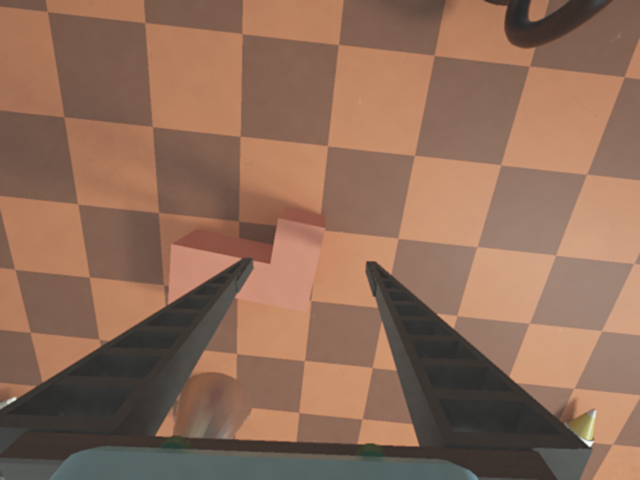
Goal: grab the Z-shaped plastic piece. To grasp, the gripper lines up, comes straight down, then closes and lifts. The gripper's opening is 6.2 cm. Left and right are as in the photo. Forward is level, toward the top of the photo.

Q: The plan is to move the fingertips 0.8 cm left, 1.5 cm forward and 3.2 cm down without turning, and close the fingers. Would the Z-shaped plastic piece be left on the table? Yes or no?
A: No

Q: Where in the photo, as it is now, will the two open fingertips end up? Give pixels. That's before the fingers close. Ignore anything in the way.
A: (251, 222) and (347, 224)

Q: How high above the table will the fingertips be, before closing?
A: 1.7 cm

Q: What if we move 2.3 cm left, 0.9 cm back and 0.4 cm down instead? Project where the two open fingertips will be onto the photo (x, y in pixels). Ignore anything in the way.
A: (217, 273) and (324, 277)

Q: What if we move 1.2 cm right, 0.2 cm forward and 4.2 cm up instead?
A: (257, 298) and (408, 303)

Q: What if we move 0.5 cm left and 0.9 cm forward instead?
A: (242, 247) and (356, 250)
